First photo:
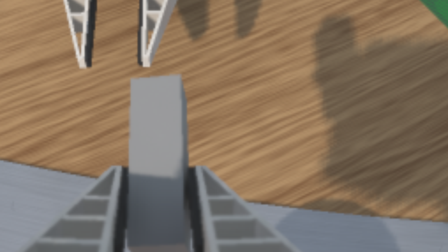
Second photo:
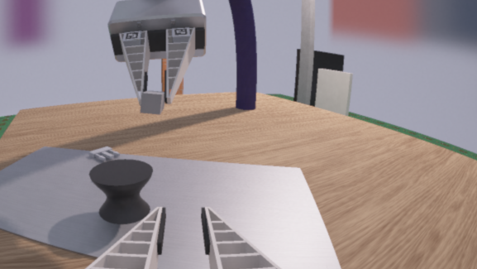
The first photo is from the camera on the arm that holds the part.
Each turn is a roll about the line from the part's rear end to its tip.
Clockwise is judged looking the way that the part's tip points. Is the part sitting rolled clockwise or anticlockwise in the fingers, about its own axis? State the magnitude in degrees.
9° anticlockwise
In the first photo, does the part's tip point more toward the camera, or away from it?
Away
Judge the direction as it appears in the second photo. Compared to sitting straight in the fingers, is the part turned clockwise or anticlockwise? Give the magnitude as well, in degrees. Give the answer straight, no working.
9° clockwise
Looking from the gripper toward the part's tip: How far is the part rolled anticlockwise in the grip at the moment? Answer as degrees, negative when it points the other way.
9
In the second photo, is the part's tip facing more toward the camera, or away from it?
Toward
